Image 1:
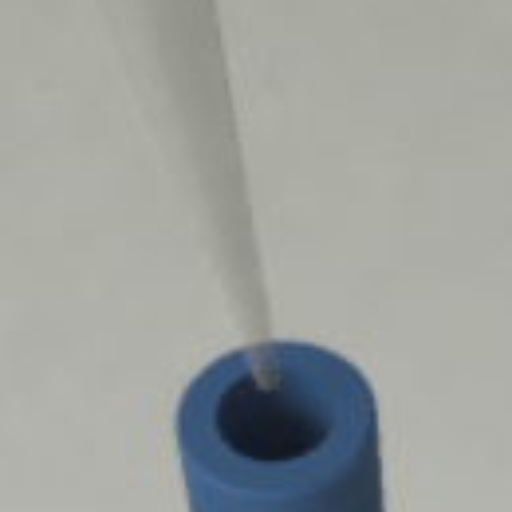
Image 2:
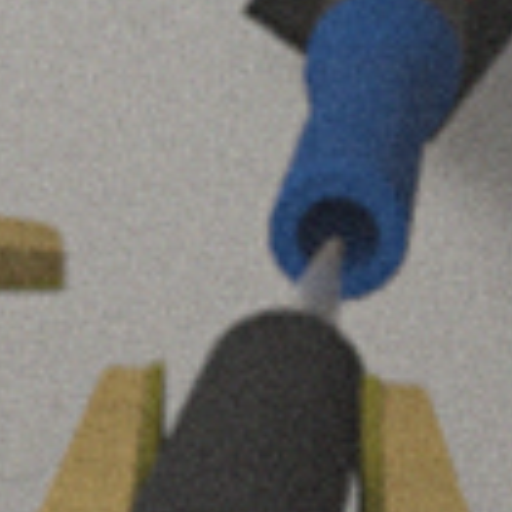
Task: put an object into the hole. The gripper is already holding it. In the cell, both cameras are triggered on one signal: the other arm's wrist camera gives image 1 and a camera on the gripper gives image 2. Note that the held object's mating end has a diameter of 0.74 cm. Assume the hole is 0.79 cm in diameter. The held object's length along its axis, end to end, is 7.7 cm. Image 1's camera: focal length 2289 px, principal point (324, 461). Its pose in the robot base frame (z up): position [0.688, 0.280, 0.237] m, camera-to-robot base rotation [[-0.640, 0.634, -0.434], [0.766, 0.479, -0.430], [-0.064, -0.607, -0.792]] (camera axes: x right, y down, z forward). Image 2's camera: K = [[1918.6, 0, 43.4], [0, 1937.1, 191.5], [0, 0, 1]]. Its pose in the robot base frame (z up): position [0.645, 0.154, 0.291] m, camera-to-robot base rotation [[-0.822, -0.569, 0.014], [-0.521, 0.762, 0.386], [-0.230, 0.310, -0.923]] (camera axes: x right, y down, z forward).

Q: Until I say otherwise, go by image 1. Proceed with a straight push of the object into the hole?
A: No. Tilt the object's rear end 6° to the right, pivoting on its leading end. Then guide it straight in.
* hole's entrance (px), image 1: (275, 414)
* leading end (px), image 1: (268, 381)
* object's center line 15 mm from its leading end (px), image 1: (221, 218)
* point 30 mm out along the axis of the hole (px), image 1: (231, 72)
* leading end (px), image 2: (334, 247)
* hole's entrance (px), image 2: (337, 236)
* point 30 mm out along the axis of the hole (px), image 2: (303, 363)
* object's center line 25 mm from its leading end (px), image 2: (308, 322)
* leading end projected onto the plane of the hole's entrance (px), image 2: (337, 235)
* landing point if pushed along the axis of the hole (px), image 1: (273, 413)
